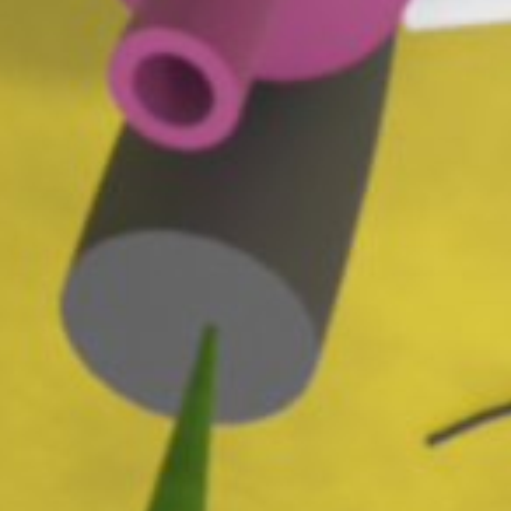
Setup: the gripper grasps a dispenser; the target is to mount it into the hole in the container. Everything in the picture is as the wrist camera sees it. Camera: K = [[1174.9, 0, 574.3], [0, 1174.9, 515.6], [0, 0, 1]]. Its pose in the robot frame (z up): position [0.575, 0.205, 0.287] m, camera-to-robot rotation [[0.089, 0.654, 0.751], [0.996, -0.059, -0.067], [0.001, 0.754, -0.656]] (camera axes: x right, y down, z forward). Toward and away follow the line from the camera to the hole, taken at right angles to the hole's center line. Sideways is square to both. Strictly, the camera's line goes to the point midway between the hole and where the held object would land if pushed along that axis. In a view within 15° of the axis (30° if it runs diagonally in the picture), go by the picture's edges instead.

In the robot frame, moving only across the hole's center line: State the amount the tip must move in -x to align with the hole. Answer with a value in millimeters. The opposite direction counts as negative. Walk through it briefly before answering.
Move right ≈ -15.1 mm, along [0.56, 0.83, 0.00]
Move away from the camera ≈ -29.2 mm, along [0.83, -0.56, 0.00]
x: -15.1 × 0.56 + -29.2 × 0.83 = -32.7 mm
=> 32.7
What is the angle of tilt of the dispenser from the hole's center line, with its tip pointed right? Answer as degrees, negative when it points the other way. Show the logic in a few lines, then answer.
Tip at (211, 329)
30 mm back along its center line: (182, 482)
If it were straight, that would be at (165, 478)
The difference has a component of 17.7 px right
At about 8.03 px/mm, that's 17.7 / 8.03 = 2.2 mm
Its tail end leans asin(2.2 / 30) = 4° that way, so its tip points left
=> -4
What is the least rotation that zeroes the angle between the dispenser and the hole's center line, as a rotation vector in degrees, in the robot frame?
[4, -2, 0]
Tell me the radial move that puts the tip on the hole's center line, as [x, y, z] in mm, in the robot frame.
[-32.7, 3.8, 0.0]
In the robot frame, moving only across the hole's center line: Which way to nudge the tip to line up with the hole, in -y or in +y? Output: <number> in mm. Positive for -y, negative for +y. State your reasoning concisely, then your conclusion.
Move right ≈ -15.1 mm, along [0.56, 0.83, 0.00]
Move away from the camera ≈ -29.2 mm, along [0.83, -0.56, 0.00]
y: -15.1 × 0.83 + -29.2 × -0.56 = 3.8 mm
=> -3.8
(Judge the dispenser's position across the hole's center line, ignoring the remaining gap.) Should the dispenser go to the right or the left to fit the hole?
It should go to the left.
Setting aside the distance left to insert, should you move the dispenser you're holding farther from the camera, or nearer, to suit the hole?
Nearer
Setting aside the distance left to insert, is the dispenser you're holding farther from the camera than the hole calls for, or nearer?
Farther
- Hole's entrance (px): (173, 90)
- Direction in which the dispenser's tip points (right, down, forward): [-0.07, -0.77, 0.63]
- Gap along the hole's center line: 8.9 mm
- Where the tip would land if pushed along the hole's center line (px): (223, 291)
